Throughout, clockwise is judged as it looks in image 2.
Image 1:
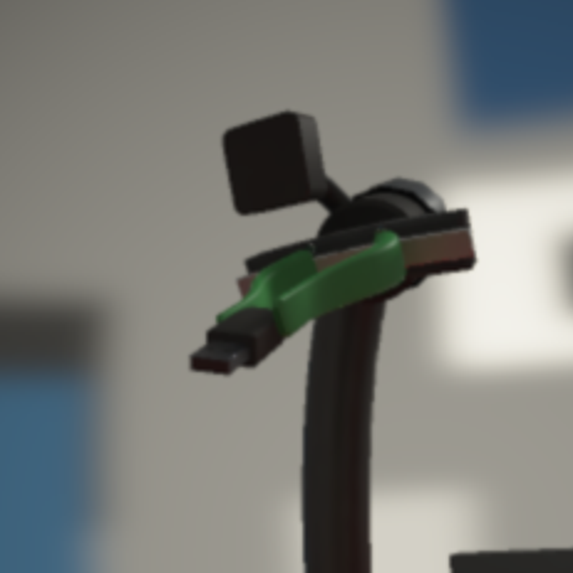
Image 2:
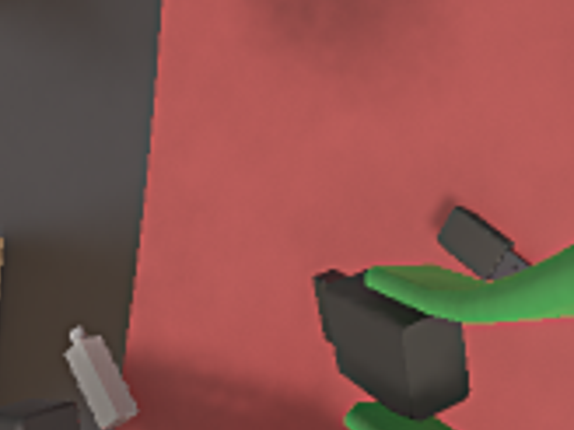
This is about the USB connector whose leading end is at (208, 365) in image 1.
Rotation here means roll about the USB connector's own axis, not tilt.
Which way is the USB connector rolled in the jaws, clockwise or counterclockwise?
counterclockwise
